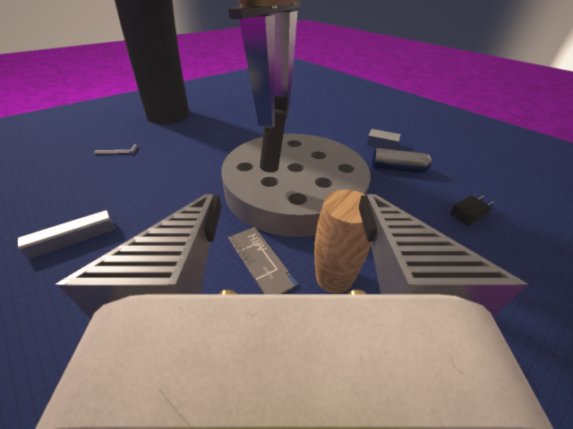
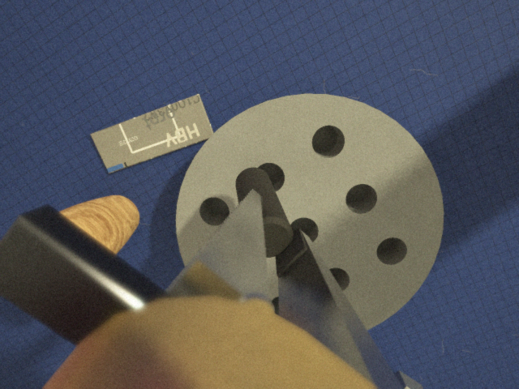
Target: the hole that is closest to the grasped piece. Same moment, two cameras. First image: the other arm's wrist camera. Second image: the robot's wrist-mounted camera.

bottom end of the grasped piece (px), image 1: (268, 169)
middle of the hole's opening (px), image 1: (269, 181)
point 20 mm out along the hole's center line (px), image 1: (269, 166)
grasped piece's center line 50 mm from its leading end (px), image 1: (274, 122)
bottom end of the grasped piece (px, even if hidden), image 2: (252, 182)
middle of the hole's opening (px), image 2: (269, 178)
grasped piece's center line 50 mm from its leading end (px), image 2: (265, 225)
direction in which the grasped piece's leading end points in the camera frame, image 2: [-0.15, -0.43, 0.89]
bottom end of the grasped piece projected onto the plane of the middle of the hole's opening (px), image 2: (255, 174)
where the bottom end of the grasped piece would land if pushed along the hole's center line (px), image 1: (269, 186)

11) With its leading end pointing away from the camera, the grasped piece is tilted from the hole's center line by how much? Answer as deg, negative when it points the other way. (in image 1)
-13

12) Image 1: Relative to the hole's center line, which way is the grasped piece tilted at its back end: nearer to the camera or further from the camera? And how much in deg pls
further, 13°

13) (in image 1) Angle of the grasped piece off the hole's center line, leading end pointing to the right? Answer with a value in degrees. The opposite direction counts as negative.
-8

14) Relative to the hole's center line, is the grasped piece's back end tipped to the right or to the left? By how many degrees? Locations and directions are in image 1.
right, 8°

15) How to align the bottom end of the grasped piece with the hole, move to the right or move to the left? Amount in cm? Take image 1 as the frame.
right, 0.1 cm

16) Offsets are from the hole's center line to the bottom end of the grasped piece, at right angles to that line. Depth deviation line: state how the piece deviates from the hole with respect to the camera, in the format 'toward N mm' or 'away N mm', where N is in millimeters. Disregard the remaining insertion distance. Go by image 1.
toward 10 mm

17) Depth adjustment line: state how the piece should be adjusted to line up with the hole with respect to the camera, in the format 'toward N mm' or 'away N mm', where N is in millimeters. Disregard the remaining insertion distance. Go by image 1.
away 10 mm

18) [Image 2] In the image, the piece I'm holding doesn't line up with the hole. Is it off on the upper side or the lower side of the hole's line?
upper

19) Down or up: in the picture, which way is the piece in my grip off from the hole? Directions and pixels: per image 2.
up
